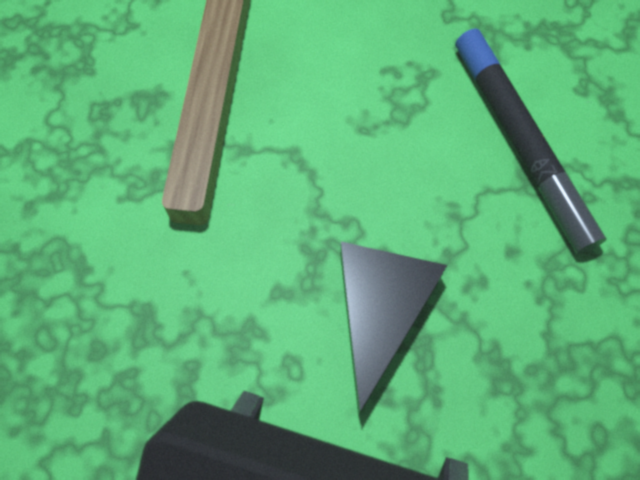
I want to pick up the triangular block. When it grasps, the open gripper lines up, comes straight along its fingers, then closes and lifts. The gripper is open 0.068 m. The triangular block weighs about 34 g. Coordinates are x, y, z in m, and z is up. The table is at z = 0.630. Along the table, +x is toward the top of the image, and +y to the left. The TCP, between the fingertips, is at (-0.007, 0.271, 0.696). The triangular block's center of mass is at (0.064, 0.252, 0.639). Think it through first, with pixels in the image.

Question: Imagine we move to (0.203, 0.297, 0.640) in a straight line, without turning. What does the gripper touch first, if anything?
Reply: Path of the gripper's tip: (347, 448) to (293, 71)
Height above the table: 0.066 m to 0.010 m
After 0.172 m, a finger hits the hammer at (217, 129).
Answer: The hammer
